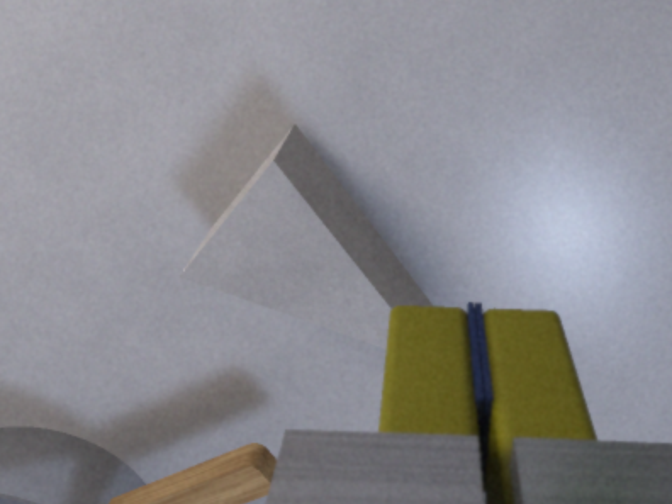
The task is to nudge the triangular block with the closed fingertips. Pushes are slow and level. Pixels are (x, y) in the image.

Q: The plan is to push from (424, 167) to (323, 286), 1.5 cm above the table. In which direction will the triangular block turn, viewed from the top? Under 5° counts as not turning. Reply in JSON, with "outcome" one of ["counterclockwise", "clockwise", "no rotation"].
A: {"outcome": "clockwise"}
